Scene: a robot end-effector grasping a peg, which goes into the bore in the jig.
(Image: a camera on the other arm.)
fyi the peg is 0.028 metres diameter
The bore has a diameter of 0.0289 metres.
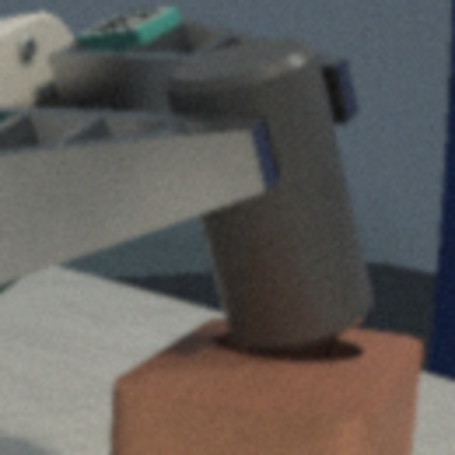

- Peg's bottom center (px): (302, 321)
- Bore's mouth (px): (288, 345)
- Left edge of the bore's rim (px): (213, 339)
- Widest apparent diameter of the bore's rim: 151 px
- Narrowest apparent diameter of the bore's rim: 30 px
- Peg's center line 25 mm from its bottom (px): (272, 198)
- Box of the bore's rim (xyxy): [213, 330, 363, 362]
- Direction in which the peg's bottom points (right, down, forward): [0.30, 0.89, 0.35]
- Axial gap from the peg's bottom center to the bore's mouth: 5 mm
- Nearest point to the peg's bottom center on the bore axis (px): (290, 320)
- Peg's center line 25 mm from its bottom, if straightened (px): (310, 189)
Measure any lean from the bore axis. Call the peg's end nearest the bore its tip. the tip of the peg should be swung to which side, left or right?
left
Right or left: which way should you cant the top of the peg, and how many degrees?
Right, 16 degrees
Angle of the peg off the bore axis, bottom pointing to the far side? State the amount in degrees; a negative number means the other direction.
+13
